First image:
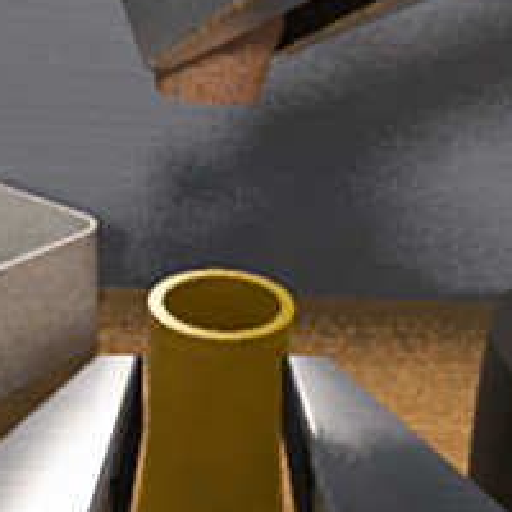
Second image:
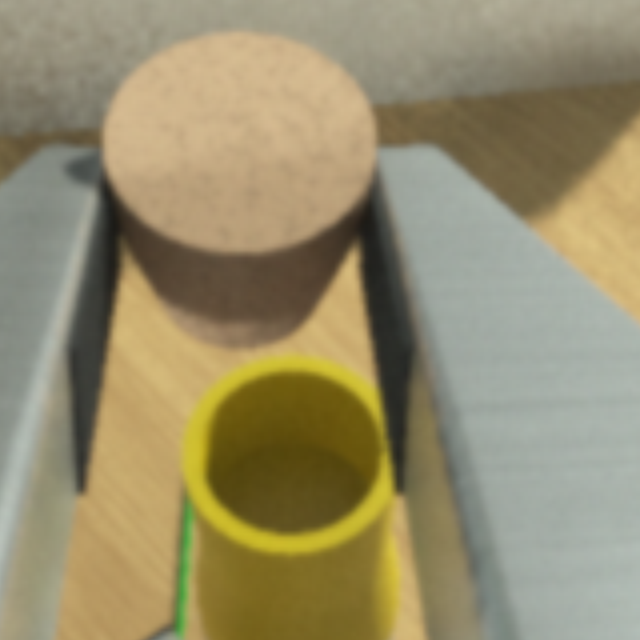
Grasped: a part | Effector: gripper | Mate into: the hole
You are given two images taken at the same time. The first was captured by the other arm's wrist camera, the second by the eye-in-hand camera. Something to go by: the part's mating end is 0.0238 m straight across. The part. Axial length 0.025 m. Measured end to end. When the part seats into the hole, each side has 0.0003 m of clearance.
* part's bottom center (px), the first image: [208, 92]
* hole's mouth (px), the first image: [222, 301]
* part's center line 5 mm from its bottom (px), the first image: [210, 63]
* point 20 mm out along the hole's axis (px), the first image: [227, 209]
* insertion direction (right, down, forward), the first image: [-0.05, 0.90, 0.43]
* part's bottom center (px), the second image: [239, 274]
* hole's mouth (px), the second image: [291, 450]
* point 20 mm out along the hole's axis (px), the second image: [287, 385]
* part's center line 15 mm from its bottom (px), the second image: [239, 196]
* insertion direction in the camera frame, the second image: [0.05, 0.67, 0.74]
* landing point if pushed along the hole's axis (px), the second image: [256, 437]
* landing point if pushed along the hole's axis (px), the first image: [199, 306]
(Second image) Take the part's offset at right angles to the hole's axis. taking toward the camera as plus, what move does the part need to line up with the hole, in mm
+2 mm
